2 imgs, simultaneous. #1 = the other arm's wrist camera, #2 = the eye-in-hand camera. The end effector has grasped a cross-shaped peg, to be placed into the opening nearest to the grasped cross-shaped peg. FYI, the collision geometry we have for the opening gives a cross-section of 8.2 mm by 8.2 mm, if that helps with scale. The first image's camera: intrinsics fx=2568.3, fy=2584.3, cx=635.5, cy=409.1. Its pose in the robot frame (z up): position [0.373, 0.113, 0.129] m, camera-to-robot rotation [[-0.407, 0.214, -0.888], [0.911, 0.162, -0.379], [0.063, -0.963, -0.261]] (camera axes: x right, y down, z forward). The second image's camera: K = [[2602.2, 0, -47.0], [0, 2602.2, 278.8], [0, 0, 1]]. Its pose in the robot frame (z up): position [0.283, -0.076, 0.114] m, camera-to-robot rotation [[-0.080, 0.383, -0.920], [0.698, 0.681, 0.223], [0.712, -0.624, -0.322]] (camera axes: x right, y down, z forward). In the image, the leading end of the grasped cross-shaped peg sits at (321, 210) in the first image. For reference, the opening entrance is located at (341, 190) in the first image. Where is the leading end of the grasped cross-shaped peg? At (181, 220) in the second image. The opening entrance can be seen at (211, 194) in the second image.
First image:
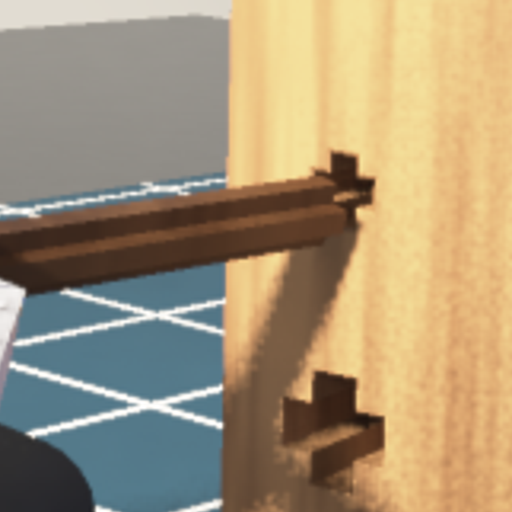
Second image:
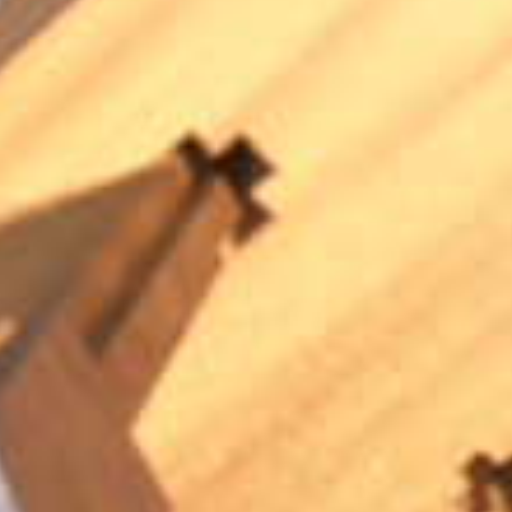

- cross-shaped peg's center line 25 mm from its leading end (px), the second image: (118, 313)
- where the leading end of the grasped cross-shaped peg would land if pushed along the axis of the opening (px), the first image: (335, 206)
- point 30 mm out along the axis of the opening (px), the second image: (206, 378)
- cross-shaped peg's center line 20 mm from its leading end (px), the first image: (192, 230)
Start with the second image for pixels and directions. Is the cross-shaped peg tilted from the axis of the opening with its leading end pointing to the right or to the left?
right
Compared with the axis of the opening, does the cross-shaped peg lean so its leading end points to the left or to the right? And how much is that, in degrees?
right, 7°
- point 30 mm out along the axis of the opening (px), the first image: (184, 230)
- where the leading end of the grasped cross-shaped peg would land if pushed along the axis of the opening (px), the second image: (182, 205)
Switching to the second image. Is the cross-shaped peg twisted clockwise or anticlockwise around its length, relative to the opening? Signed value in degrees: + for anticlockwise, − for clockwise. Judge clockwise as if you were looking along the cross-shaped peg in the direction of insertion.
-13
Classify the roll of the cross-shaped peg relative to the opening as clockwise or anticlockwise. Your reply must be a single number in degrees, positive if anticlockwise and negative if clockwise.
-13
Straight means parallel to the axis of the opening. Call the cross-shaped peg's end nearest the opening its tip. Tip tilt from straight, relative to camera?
8° away from the camera.
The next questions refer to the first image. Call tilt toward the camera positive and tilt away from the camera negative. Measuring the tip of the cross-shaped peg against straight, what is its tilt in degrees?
+10°
